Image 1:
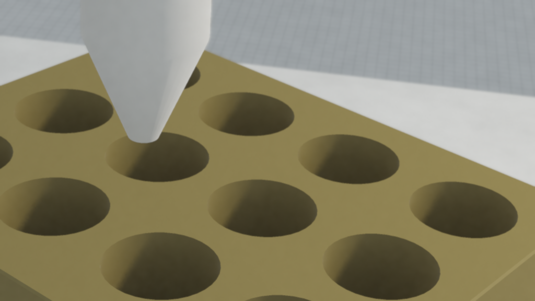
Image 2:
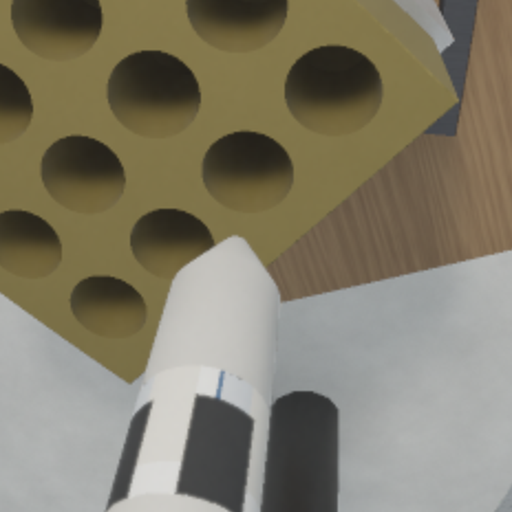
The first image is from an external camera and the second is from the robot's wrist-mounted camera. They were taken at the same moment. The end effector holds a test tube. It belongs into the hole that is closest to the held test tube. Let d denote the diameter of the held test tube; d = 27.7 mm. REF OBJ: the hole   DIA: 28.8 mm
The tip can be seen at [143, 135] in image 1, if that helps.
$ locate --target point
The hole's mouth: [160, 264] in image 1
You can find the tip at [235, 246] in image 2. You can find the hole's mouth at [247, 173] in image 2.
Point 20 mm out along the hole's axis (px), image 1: [162, 192]
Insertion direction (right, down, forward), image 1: [-0.07, 0.88, 0.47]
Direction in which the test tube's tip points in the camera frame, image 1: [-0.07, 0.88, 0.47]
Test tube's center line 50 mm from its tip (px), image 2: [211, 369]
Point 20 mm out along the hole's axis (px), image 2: [240, 205]
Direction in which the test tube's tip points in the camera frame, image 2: [0.08, -0.54, 0.84]
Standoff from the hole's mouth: 35 mm
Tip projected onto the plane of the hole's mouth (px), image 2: [248, 186]
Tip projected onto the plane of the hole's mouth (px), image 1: [140, 264]
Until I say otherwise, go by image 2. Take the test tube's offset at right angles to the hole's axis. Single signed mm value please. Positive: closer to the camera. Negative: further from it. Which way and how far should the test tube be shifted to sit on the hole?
5
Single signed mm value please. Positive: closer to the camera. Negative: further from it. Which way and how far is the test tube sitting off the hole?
-5
